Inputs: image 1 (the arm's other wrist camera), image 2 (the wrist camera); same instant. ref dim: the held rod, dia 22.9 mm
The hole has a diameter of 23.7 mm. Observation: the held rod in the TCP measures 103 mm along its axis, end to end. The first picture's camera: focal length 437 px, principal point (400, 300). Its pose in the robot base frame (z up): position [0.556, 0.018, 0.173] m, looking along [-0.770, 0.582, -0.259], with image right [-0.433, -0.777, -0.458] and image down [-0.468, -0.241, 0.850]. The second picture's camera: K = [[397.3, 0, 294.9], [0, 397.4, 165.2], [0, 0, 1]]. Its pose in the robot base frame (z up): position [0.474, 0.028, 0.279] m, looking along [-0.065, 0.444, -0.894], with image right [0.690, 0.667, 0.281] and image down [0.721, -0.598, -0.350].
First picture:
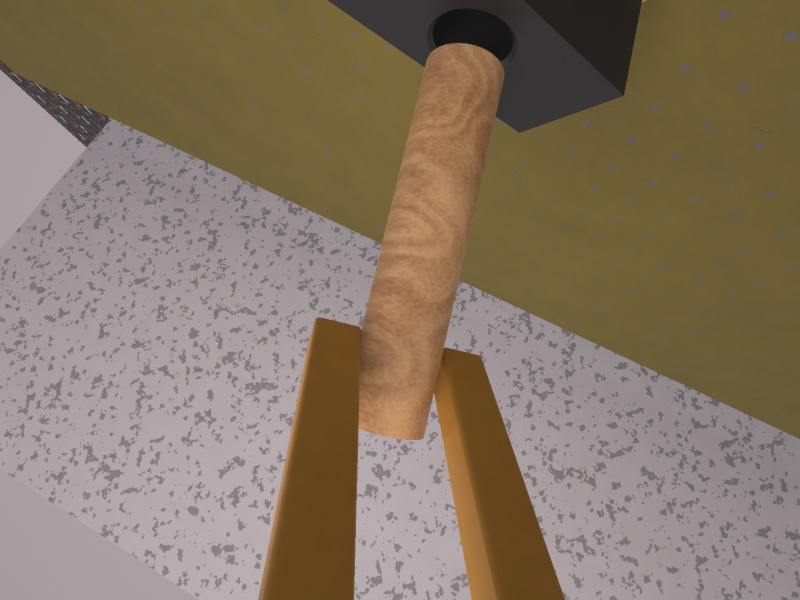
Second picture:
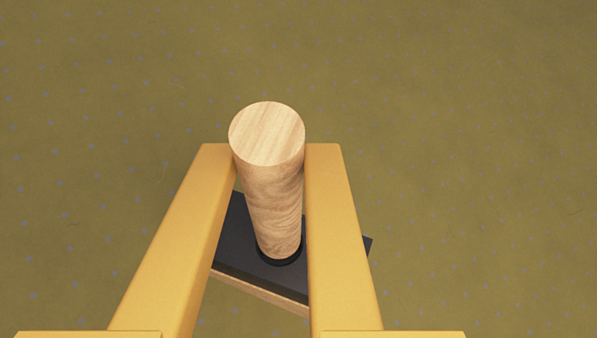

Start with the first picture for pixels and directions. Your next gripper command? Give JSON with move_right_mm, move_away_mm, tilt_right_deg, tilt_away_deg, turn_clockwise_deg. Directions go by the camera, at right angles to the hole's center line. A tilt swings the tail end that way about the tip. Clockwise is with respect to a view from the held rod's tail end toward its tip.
{"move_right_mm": 0.1, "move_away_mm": -0.3, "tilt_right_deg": 0, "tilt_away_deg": 0, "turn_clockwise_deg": 0}
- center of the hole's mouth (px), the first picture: (471, 44)
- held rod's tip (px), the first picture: (464, 71)
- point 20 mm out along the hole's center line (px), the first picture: (456, 108)
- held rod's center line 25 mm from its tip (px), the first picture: (445, 152)
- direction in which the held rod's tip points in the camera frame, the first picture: [0.23, -0.97, 0.10]
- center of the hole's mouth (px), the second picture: (279, 242)
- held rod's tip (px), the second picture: (279, 237)
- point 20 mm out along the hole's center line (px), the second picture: (278, 230)
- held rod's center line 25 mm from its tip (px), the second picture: (277, 221)
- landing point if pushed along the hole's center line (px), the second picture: (279, 242)
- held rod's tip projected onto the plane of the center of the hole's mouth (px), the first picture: (470, 45)
